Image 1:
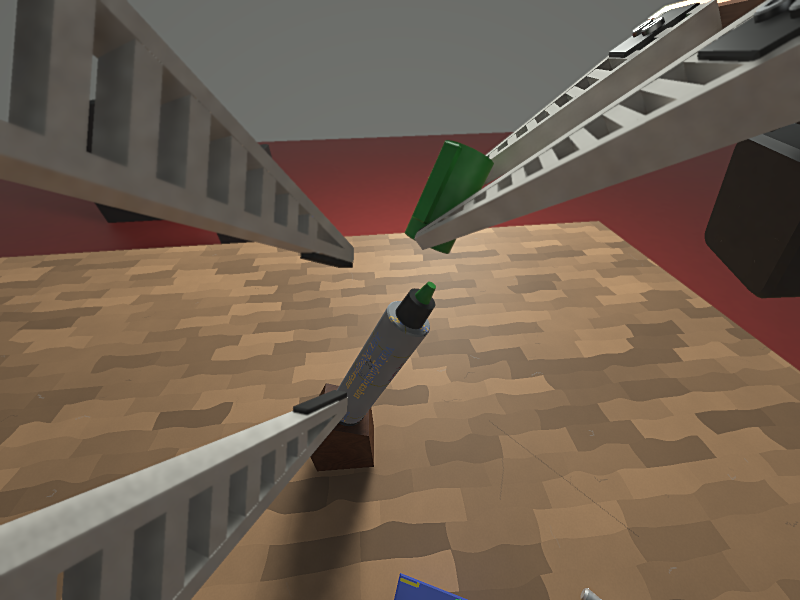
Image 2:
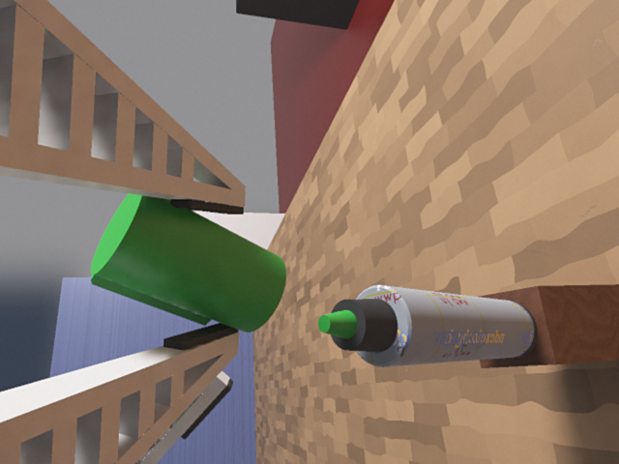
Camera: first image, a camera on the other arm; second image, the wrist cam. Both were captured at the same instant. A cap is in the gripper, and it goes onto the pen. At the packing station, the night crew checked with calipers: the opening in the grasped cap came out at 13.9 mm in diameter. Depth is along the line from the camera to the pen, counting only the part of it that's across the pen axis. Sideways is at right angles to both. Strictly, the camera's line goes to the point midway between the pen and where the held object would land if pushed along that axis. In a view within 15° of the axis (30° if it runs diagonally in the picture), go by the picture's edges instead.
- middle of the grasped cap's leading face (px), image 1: (426, 243)
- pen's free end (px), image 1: (431, 284)
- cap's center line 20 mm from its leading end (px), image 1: (451, 189)
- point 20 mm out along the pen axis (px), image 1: (461, 241)
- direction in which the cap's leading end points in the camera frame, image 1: [-0.41, 0.86, 0.30]
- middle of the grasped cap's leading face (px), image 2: (260, 292)
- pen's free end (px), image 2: (323, 323)
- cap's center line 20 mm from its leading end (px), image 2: (178, 255)
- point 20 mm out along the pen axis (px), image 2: (246, 321)
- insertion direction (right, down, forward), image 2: [0.74, 0.16, 0.65]
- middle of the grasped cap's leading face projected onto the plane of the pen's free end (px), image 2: (299, 295)
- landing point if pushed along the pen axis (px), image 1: (412, 267)
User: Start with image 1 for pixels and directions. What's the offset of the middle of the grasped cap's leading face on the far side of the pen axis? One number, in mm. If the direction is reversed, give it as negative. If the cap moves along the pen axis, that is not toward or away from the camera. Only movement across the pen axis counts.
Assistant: 3.5
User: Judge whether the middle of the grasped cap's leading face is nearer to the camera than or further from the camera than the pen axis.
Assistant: further
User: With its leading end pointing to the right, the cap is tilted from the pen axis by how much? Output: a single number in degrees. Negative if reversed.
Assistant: 7
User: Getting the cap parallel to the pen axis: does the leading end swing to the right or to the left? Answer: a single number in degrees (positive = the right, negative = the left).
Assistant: -7
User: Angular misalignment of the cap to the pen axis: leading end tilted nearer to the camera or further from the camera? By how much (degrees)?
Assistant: nearer, 16°
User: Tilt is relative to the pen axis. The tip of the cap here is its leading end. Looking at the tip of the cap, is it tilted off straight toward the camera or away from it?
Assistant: Toward
